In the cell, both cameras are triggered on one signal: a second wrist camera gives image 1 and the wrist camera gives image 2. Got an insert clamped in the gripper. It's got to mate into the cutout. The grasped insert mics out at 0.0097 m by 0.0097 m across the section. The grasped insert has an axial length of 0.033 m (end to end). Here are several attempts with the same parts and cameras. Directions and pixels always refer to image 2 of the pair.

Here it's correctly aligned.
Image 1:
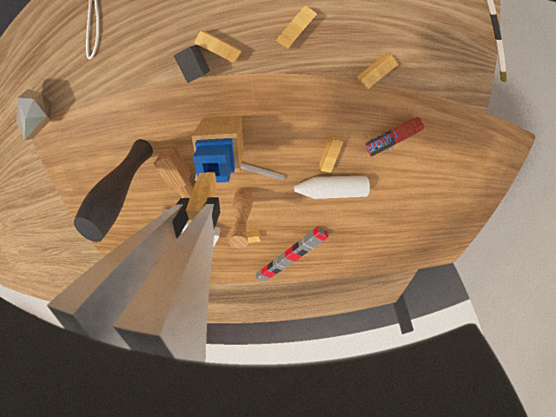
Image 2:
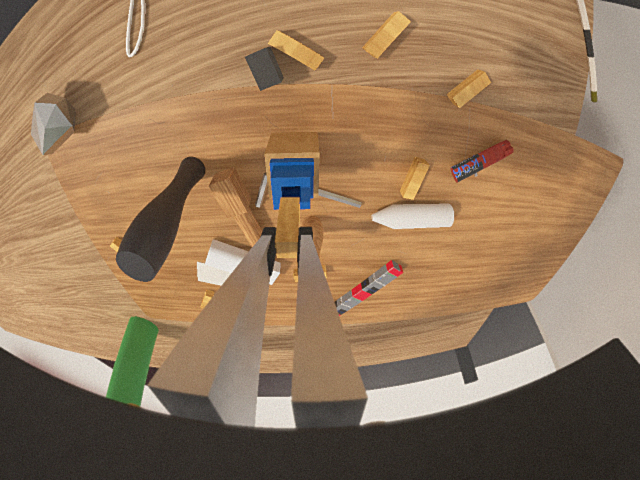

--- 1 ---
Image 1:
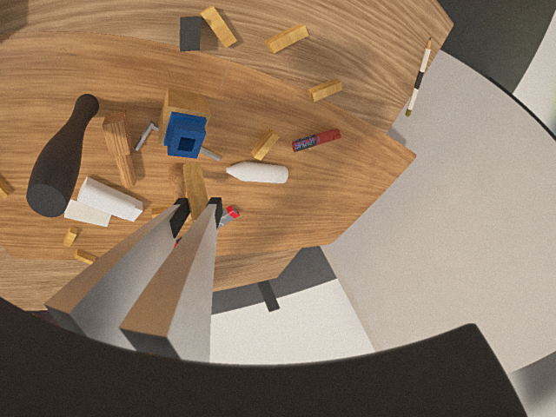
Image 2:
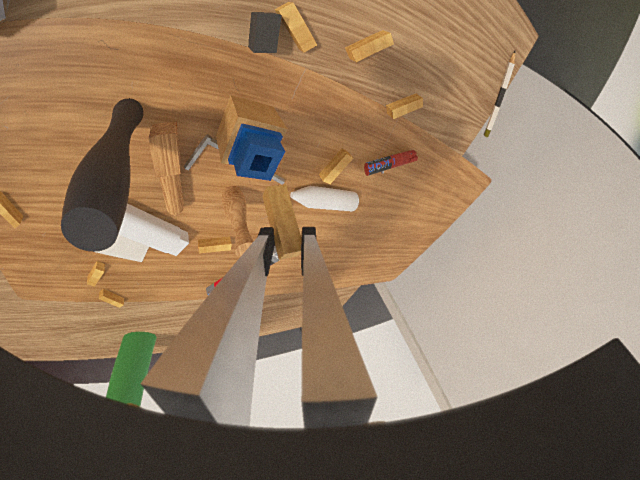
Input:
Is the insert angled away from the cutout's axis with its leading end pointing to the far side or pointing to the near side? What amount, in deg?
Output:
20 degrees to the near side
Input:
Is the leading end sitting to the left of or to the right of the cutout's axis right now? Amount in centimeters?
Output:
0.1 cm right
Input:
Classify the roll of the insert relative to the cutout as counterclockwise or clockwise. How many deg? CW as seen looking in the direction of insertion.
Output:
15 degrees counterclockwise
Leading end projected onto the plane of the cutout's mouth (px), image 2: (262, 161)

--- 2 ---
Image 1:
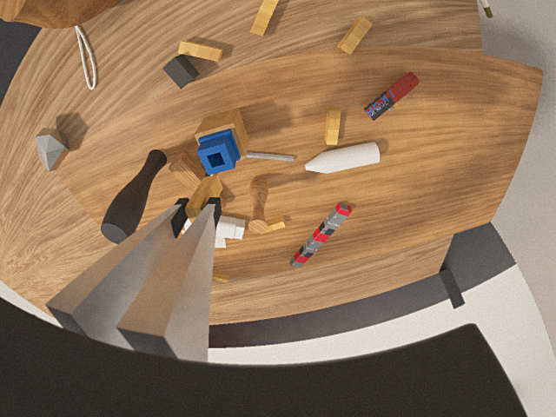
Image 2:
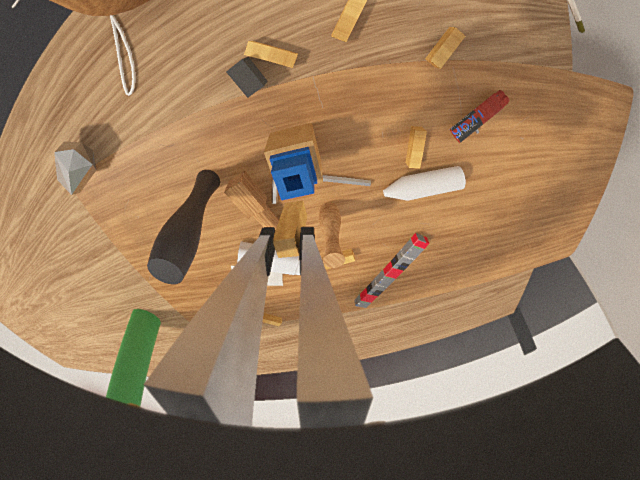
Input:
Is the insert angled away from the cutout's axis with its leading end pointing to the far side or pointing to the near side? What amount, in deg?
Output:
6 degrees to the far side
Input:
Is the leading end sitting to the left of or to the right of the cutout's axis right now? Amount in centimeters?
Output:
0.3 cm right
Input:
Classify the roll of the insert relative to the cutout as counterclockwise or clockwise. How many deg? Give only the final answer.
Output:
2 degrees clockwise
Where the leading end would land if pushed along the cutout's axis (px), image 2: (297, 184)

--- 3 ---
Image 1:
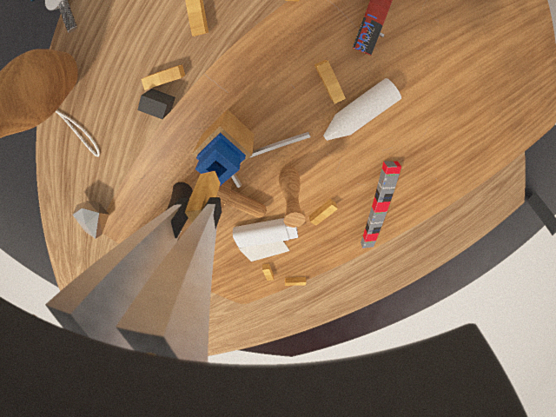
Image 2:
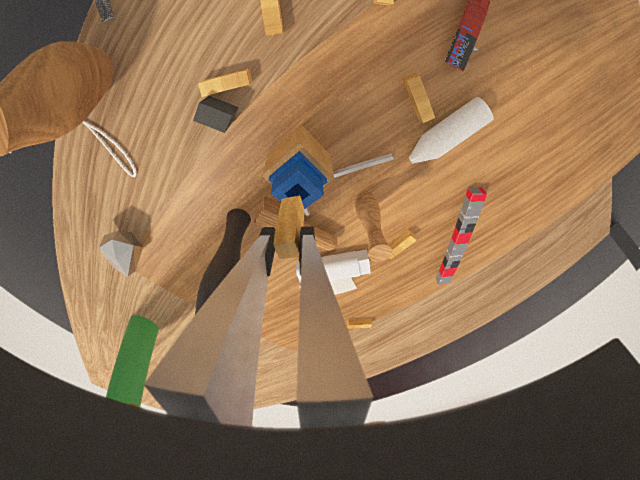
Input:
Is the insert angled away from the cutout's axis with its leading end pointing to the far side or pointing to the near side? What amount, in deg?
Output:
1 degree to the near side
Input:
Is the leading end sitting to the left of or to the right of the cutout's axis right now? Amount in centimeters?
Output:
0.2 cm left
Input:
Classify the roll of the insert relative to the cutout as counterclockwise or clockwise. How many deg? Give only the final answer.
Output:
28 degrees clockwise
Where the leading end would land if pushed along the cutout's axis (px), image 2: (294, 191)
